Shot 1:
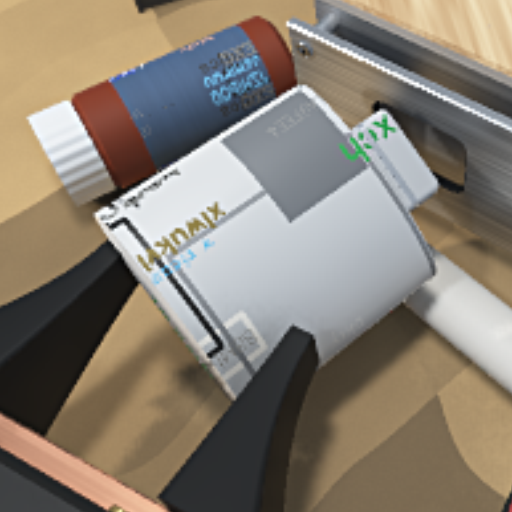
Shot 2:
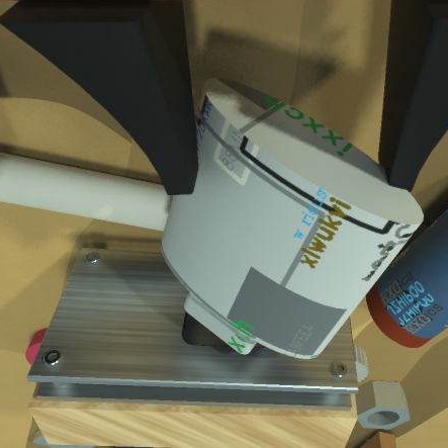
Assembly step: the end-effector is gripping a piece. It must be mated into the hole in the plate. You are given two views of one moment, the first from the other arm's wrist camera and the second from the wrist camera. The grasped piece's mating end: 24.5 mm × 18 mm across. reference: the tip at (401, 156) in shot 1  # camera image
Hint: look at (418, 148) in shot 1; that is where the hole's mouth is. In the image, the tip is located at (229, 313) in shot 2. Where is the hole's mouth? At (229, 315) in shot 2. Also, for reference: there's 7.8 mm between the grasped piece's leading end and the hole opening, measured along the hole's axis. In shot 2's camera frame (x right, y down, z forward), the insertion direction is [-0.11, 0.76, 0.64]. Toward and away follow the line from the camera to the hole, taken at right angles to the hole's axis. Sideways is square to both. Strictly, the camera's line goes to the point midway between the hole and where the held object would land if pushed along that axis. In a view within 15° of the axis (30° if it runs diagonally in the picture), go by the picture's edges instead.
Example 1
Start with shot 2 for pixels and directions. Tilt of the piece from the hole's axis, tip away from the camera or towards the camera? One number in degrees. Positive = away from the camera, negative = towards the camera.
1.7
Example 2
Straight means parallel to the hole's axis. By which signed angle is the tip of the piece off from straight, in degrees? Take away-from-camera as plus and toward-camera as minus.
+1.7°
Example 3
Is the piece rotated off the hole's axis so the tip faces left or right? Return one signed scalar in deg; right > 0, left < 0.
-13.6
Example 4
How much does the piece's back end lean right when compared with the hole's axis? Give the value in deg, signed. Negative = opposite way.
13.6
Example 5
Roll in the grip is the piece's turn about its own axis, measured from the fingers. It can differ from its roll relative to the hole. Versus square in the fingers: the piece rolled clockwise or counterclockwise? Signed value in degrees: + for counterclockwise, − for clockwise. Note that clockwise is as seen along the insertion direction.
-30.9
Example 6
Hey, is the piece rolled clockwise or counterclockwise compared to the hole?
Clockwise
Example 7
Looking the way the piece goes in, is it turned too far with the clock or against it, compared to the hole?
With it
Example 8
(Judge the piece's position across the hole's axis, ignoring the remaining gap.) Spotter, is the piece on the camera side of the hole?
Yes
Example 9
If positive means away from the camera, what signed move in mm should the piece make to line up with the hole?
+5 mm
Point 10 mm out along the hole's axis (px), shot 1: (397, 173)
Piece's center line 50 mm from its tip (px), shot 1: (242, 270)
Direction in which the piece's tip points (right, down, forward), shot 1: [0.74, -0.56, 0.36]
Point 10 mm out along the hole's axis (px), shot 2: (230, 296)
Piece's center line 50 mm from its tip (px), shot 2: (281, 204)
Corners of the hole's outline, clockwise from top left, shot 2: (191, 286), (273, 290), (271, 347), (181, 343)
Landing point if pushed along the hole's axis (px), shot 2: (228, 327)
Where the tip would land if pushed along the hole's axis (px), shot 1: (418, 136)
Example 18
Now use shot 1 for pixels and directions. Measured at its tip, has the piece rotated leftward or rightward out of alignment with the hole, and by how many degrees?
Rightward, 12.8°
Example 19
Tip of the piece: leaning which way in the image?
Right
